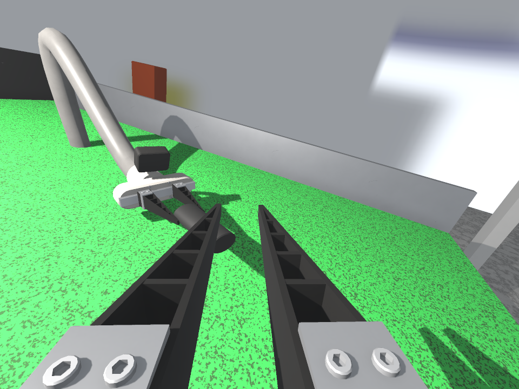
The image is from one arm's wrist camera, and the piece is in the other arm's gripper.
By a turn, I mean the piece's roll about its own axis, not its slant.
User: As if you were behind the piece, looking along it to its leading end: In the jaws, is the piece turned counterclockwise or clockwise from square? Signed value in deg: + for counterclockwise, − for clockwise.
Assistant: 4
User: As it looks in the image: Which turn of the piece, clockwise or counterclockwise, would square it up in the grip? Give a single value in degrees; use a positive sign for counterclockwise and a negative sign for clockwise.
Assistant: 4
